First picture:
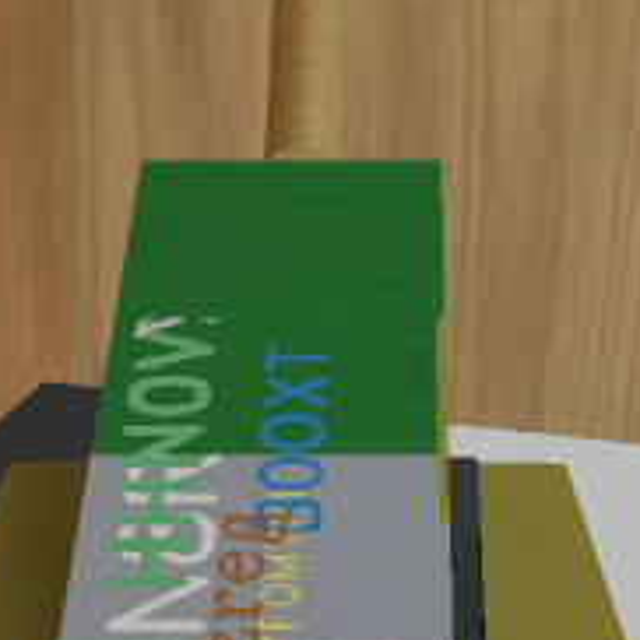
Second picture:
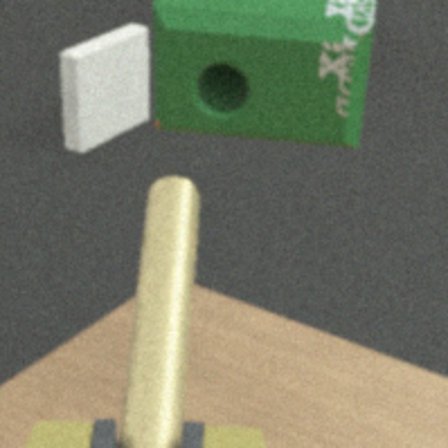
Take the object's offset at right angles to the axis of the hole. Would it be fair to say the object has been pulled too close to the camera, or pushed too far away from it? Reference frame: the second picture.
pushed
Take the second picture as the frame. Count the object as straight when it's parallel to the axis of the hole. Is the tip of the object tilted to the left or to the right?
The tip is tilted to the left.
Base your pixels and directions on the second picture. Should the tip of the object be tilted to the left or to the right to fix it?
The tip should be tilted to the right.
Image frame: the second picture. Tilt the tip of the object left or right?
Right
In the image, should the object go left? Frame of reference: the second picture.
No
